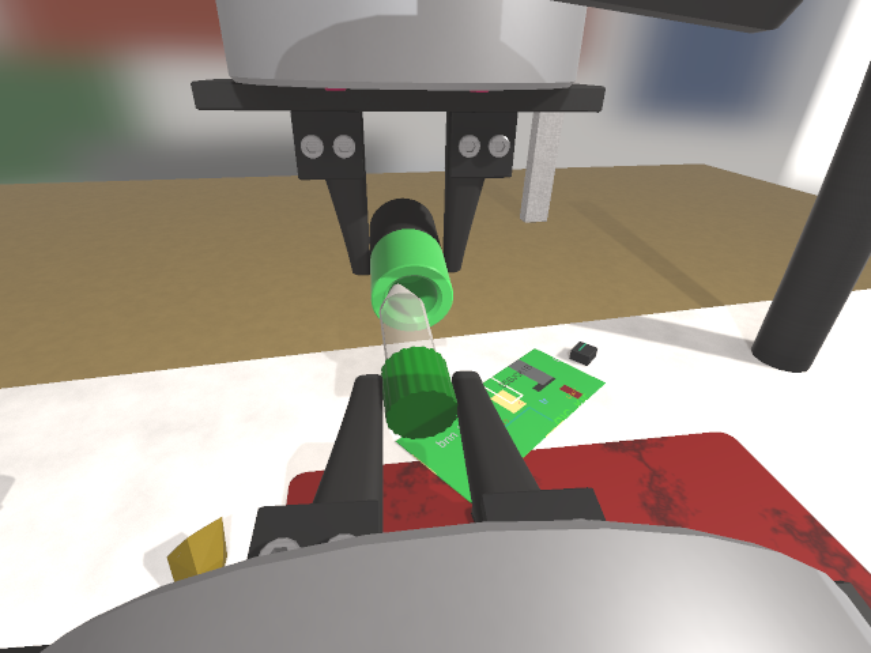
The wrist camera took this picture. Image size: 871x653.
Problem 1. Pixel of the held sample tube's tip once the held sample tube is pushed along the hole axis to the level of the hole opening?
(397, 287)
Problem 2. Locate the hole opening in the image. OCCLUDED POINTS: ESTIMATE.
(412, 300)
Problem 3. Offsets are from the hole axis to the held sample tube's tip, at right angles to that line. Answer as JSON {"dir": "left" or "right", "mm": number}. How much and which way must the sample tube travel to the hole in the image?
{"dir": "right", "mm": 3.6}
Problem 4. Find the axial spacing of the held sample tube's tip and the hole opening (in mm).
0.6
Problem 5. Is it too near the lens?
Yes
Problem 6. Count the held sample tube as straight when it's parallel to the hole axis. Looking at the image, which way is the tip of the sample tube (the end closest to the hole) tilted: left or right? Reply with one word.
left
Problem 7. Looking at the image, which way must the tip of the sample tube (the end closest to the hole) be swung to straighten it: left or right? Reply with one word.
right
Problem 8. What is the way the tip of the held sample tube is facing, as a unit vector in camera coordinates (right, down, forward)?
[-0.16, -0.62, 0.77]
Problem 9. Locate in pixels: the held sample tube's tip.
(397, 288)
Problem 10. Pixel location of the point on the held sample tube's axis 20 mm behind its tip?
(407, 337)
